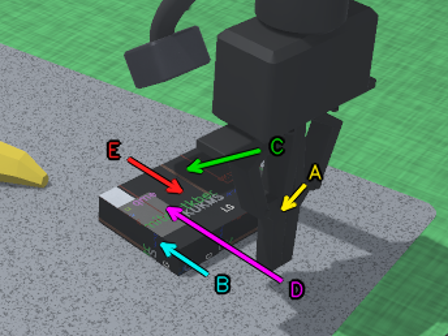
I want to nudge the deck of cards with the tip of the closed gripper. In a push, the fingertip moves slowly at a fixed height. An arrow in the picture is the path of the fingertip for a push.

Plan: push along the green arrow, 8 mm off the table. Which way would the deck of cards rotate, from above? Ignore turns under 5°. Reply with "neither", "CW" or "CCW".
CCW
